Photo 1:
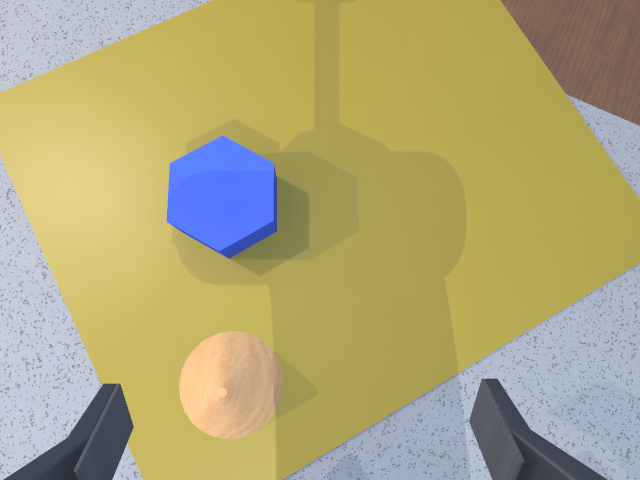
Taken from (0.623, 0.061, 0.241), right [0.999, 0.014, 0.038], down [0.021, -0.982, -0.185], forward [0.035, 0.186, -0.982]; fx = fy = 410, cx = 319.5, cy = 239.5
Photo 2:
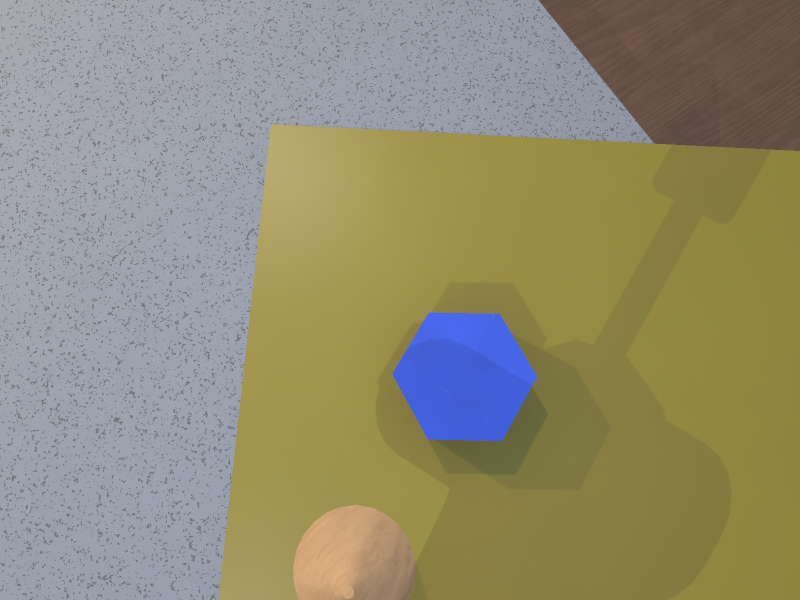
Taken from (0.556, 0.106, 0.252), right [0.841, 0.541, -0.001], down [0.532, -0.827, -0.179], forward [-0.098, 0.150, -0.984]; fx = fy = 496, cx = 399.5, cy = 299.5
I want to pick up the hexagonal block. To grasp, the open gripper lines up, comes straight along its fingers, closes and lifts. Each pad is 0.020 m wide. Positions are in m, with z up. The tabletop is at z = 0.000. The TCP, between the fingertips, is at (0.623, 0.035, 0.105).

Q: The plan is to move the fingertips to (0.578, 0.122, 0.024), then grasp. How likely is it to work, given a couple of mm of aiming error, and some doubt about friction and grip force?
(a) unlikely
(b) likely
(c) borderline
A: b

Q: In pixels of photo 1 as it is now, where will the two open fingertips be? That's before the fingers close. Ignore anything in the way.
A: (121, 202) and (324, 203)

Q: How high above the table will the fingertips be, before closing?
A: 0.024 m

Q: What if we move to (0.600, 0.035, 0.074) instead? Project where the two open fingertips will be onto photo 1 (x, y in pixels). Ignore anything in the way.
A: (100, 387) and (383, 384)

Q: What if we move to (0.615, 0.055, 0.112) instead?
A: (94, 341) and (452, 338)

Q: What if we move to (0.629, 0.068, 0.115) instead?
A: (143, 297) and (499, 296)

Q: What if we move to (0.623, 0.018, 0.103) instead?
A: (125, 463) and (475, 456)
